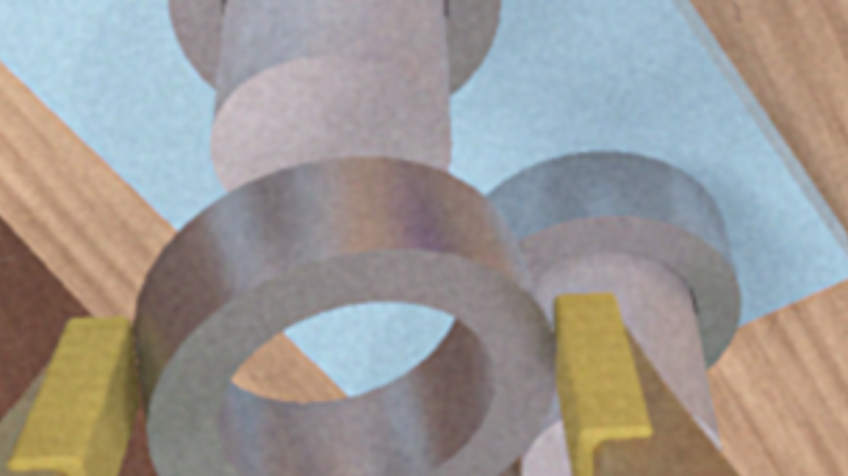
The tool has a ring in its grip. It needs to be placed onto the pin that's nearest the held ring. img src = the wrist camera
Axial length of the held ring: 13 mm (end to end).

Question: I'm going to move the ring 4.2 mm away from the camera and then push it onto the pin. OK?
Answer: No. That move goes the wrong way. Tilt the ring's rear end 11° left and 2° away from the camera, pivoting on its leading end. Move the ring 4.2 mm toward the camera. Then push it straight on.
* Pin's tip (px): (332, 151)
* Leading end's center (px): (332, 308)
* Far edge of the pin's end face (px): (330, 238)
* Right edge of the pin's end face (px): (452, 154)
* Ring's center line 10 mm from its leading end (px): (353, 384)
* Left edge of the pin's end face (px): (210, 148)
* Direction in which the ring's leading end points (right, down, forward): [-0.26, -0.60, 0.75]
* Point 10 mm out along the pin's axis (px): (330, 219)
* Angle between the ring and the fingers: 23°
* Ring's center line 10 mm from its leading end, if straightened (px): (330, 388)
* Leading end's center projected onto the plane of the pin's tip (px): (335, 182)
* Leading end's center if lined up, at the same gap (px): (328, 276)
